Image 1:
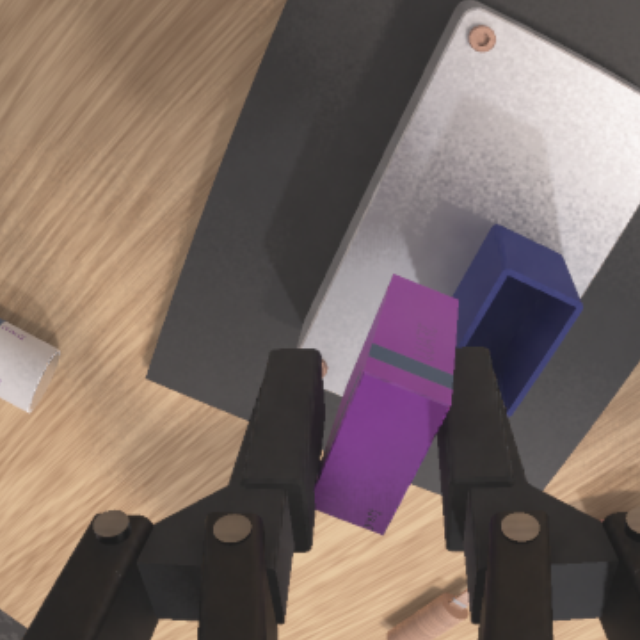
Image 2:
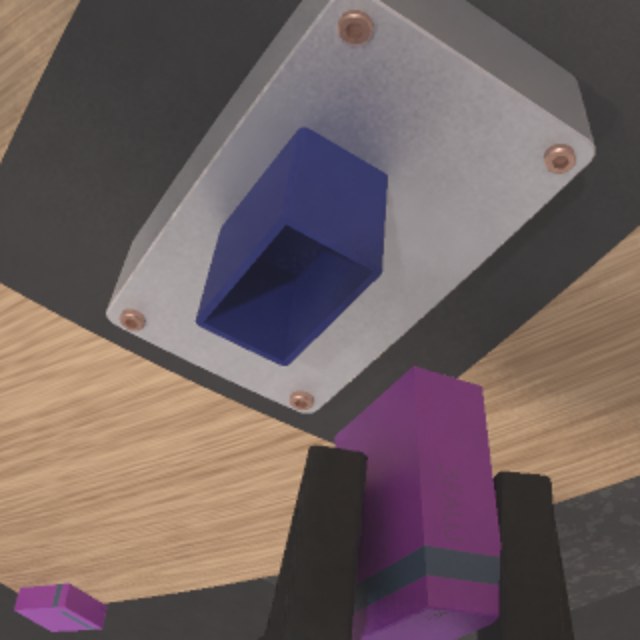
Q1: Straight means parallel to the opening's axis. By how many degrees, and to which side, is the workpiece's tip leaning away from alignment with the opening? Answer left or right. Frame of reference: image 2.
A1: 4 degrees, left
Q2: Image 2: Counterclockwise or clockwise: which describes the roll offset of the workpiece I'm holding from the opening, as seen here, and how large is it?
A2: Counterclockwise, 4°.
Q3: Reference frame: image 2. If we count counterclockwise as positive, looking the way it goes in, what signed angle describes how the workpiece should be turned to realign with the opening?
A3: -4°
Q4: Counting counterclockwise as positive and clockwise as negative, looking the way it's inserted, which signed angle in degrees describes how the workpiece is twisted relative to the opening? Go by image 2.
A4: 4°
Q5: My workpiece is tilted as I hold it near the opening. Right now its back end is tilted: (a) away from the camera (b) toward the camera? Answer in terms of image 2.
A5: a
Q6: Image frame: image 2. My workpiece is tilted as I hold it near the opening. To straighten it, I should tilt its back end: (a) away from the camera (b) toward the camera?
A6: b
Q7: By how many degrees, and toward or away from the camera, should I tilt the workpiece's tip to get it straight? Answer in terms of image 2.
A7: 5 degrees, away from the camera.
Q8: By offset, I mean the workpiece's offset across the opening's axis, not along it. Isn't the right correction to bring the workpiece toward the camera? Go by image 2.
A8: Yes
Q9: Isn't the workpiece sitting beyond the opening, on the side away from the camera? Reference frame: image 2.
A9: Yes
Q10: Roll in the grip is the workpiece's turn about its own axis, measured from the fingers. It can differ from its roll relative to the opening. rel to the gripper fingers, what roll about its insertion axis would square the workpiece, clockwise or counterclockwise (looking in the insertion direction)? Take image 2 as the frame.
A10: counterclockwise
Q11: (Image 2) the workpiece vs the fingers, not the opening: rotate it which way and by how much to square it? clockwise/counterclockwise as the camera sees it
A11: counterclockwise, 22°
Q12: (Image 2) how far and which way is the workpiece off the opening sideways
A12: 20.5 mm right
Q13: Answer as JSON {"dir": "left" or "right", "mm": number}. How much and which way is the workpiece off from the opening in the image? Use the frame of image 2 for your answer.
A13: {"dir": "right", "mm": 20.5}
